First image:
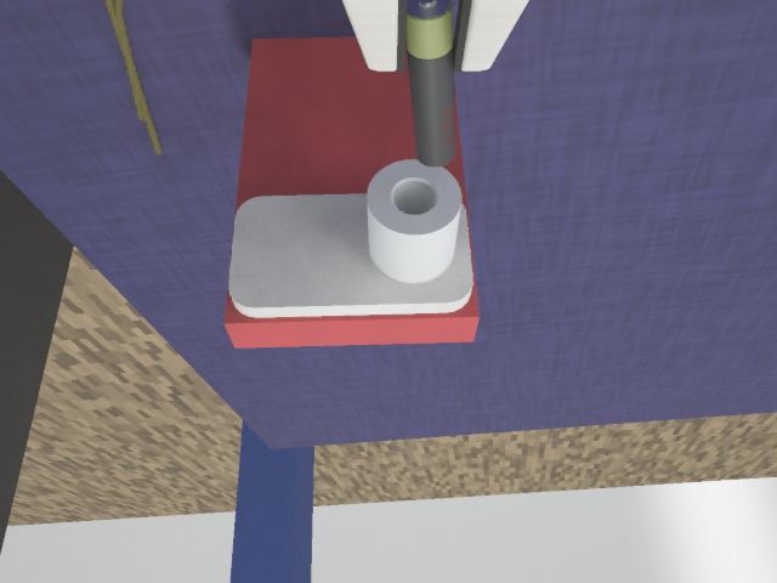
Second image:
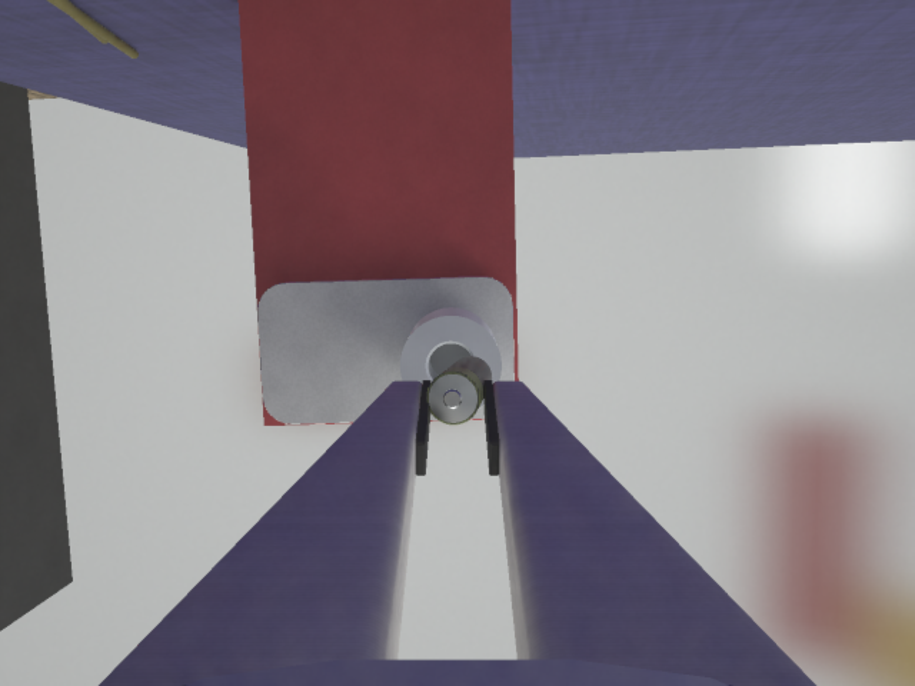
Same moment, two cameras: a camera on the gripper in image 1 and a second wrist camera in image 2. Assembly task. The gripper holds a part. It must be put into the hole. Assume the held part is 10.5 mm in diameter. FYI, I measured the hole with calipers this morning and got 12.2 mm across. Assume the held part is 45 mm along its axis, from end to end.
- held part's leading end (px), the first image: [435, 153]
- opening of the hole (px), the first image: [414, 195]
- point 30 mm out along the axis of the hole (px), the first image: [418, 121]
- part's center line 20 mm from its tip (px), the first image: [432, 94]
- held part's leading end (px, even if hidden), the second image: [470, 377]
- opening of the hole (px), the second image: [450, 366]
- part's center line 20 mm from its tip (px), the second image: [463, 385]
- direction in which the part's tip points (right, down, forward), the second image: [0.10, -0.05, 0.99]
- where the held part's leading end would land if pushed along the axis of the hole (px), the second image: [469, 366]
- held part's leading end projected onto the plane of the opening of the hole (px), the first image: [432, 195]
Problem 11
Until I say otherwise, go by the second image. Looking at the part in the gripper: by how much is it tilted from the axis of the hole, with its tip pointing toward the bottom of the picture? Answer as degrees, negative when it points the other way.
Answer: 4
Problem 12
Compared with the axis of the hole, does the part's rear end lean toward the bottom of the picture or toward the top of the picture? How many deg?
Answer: up, 4°
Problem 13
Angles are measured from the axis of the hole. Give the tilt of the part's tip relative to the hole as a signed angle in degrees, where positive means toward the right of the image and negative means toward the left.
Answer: +5°
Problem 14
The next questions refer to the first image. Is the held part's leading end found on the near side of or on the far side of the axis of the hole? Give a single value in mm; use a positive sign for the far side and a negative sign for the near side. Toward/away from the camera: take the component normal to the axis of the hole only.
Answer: 0
